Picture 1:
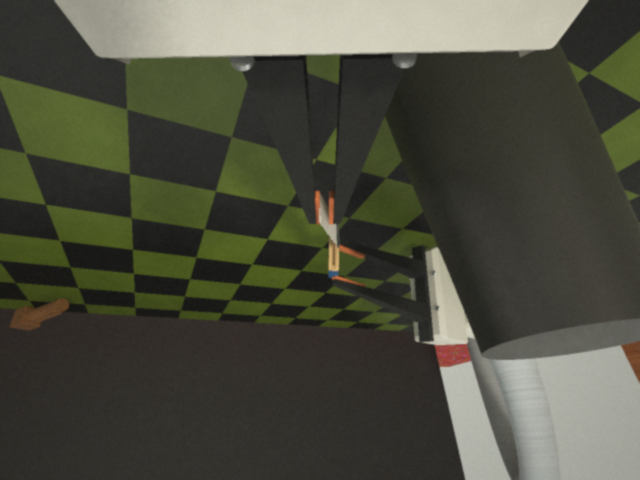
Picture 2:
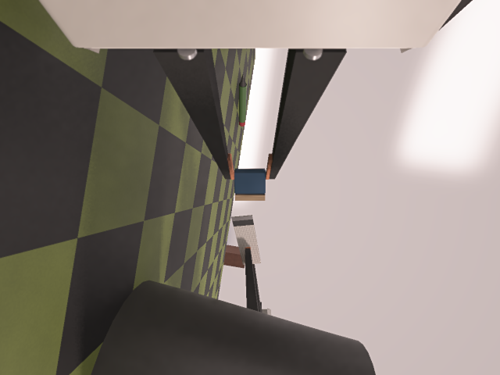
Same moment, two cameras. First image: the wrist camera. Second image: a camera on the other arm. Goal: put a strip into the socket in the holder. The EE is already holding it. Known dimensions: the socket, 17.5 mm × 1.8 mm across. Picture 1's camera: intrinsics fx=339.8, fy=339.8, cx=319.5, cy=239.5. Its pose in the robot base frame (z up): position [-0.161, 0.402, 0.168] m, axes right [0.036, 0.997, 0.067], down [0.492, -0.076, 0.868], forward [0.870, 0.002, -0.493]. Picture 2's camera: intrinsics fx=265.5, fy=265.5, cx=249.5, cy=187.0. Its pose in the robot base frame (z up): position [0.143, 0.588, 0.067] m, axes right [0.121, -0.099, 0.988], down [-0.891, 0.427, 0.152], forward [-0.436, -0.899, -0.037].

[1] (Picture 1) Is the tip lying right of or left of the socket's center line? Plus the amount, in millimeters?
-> Right, 2.5 mm
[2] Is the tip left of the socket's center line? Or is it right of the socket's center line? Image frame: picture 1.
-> Right
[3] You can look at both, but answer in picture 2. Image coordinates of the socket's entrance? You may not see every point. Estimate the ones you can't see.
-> (249, 199)
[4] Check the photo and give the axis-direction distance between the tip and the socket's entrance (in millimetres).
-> 13.2 mm
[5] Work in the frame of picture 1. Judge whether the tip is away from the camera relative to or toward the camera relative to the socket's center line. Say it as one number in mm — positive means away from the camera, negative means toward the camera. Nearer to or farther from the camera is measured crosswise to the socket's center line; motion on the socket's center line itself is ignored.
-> 6.5
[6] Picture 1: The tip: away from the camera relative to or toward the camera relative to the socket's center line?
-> Away
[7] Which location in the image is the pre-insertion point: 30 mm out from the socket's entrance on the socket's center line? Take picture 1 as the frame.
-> (334, 235)
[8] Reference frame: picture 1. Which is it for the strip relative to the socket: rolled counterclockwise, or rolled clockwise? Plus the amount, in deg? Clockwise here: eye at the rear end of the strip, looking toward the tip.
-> Counterclockwise, 2 degrees
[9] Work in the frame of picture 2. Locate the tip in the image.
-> (241, 216)
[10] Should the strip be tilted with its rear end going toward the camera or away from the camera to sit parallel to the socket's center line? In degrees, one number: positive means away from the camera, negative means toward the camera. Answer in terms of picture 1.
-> 9
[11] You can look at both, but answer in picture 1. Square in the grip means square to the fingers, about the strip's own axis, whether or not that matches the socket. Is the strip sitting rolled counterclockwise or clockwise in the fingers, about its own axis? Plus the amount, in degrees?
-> Counterclockwise, 1 degree
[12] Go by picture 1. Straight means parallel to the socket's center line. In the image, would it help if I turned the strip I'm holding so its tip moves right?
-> No
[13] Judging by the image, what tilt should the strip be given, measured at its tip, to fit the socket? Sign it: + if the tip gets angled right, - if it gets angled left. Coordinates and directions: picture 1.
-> -11°
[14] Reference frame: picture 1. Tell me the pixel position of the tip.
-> (338, 237)
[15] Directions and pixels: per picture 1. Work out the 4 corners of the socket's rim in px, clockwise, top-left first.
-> (332, 241), (335, 241), (335, 264), (332, 264)
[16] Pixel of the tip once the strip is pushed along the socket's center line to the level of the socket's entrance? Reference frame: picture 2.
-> (241, 200)
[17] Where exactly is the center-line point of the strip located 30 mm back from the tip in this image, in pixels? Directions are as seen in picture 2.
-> (247, 242)
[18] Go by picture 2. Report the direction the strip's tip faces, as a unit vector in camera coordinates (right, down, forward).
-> [-0.14, -0.80, -0.59]
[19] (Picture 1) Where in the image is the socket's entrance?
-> (333, 252)
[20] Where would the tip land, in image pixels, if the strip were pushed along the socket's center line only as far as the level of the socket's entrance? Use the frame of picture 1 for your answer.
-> (338, 244)
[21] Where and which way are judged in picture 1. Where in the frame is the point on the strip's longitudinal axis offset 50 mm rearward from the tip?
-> (323, 212)
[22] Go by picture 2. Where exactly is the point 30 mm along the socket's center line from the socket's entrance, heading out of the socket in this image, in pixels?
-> (249, 232)
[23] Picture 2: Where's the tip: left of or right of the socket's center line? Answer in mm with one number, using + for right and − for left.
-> -6.4
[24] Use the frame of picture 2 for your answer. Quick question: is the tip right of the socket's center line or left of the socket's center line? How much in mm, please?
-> Left, 6.4 mm
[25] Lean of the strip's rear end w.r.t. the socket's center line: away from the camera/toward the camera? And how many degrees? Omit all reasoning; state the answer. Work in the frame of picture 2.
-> Away, 11 degrees
